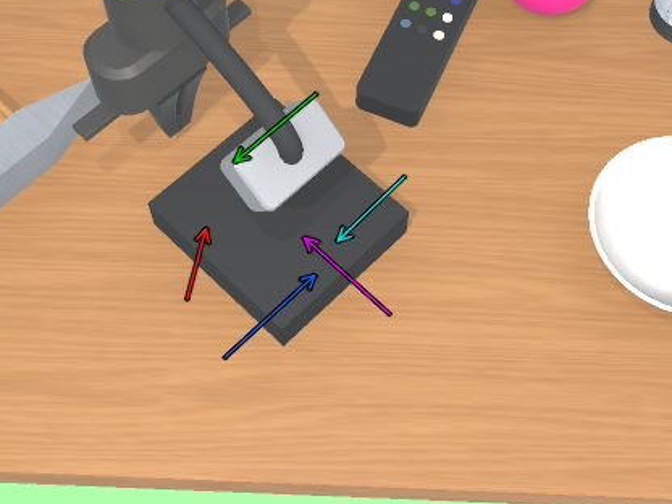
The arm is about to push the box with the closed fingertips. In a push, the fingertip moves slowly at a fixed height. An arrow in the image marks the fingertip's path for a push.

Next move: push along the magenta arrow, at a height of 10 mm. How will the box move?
It slides along with almost no turn.
